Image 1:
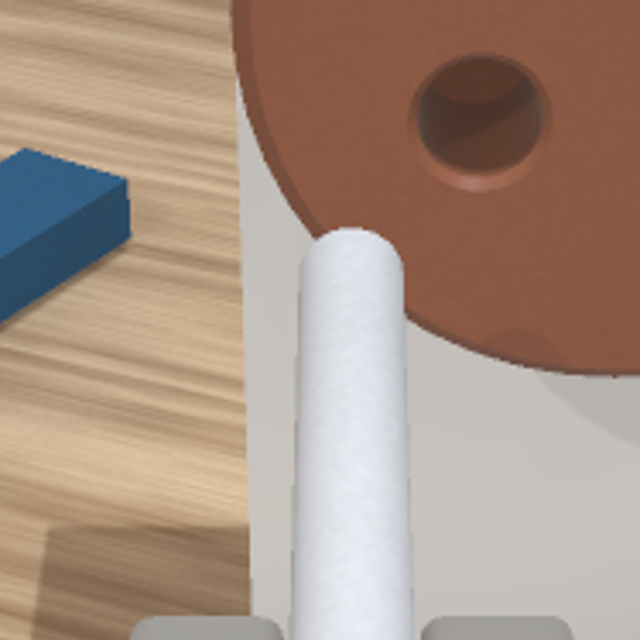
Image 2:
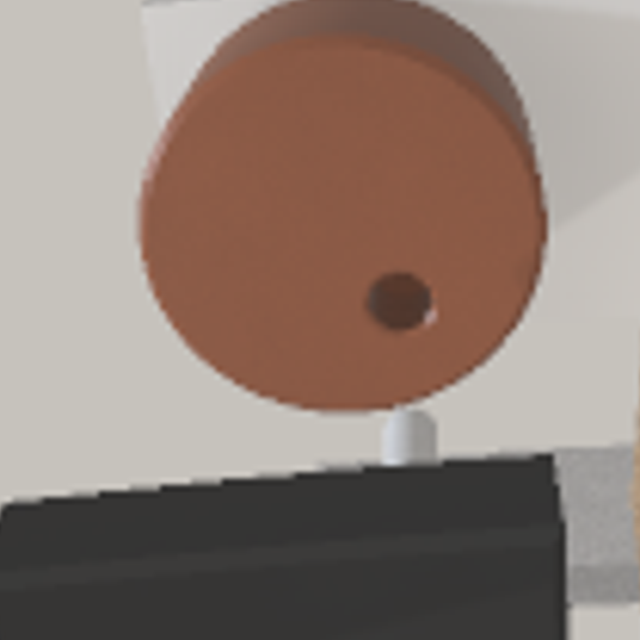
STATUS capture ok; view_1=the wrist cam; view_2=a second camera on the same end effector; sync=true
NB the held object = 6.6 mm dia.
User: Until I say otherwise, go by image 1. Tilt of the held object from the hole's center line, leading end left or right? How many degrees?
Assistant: 0°

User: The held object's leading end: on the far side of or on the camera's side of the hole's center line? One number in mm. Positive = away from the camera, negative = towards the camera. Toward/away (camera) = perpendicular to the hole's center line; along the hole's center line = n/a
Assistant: 0.6

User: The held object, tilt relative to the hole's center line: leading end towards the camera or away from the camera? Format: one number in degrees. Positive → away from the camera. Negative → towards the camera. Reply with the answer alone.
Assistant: -1
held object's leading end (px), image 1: (351, 275)
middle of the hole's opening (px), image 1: (480, 123)
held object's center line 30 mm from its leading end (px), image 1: (351, 543)
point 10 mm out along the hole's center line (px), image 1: (485, 188)
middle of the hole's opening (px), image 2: (400, 304)
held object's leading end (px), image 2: (411, 431)
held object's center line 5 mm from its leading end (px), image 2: (411, 450)
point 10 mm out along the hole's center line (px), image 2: (399, 334)
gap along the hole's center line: 20.3 mm
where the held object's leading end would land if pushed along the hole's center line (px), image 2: (413, 361)
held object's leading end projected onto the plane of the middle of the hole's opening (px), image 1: (351, 136)

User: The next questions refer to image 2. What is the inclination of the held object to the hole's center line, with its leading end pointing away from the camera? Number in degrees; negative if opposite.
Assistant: 0
